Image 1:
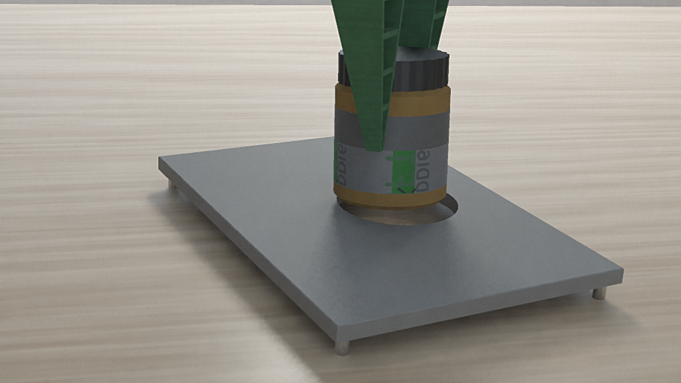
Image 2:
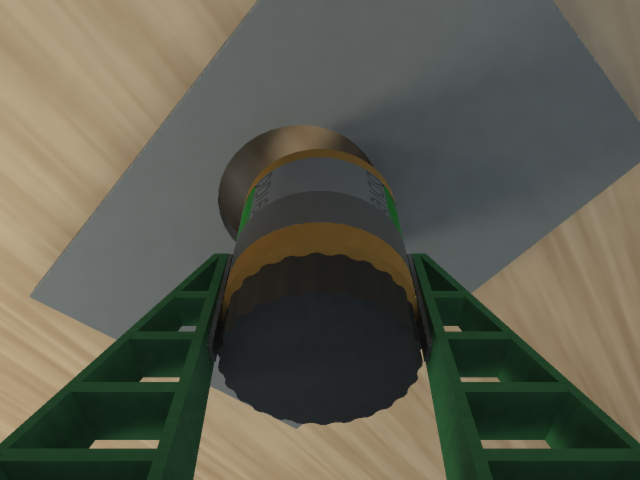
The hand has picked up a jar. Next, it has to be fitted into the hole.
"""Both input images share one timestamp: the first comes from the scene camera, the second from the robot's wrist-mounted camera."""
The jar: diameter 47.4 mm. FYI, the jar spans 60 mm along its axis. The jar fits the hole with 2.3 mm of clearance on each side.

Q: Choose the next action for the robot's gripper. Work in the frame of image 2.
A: Tilt the jar's back end 5° right and 3° toward the camera, pivoting on its leading end. Shift the jar 5.8 mm left and 2.6 mm toward the camera. Then push it straight in.

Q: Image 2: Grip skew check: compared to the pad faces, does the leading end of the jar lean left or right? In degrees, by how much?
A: 0°
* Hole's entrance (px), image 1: (397, 201)
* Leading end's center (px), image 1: (389, 196)
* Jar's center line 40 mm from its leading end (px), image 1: (392, 102)
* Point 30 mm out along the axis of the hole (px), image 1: (402, 134)
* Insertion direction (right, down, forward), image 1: [-0.05, 0.93, 0.36]
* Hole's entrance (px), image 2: (300, 202)
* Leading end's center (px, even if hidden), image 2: (319, 213)
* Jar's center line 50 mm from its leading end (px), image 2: (319, 331)
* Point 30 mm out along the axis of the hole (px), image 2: (306, 256)
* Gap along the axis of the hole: 4.3 mm
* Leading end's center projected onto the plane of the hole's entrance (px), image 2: (318, 207)
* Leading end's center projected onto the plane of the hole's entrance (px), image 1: (388, 205)

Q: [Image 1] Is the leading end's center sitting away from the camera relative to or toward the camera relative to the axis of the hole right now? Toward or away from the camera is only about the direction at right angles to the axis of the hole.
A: Toward
